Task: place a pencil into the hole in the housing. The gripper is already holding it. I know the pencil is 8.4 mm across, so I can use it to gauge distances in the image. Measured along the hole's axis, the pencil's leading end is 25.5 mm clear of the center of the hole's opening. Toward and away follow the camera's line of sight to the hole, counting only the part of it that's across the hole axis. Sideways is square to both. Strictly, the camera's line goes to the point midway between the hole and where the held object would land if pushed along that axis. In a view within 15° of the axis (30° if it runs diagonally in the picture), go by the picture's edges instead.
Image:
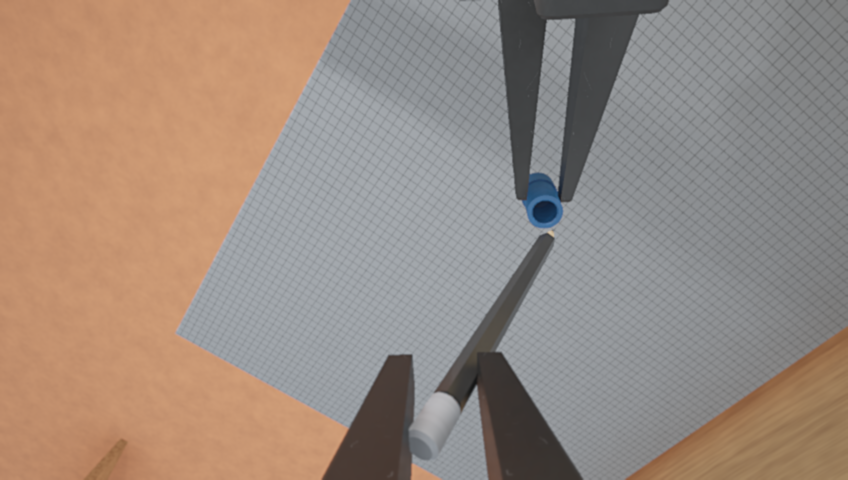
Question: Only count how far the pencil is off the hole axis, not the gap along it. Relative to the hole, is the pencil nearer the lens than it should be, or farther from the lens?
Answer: Farther
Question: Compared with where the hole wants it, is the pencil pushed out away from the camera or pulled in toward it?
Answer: Pushed out
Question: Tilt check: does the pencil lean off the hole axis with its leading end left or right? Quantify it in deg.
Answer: Right, 17°
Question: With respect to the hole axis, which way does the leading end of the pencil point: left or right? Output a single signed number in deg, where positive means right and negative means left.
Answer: 17
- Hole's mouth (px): (544, 212)
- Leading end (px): (552, 230)
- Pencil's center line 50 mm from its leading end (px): (527, 272)
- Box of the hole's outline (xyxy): [532, 200, 557, 223]
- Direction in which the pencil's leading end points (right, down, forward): [0.47, -0.36, 0.80]
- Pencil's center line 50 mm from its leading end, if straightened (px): (568, 276)
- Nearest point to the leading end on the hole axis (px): (550, 228)
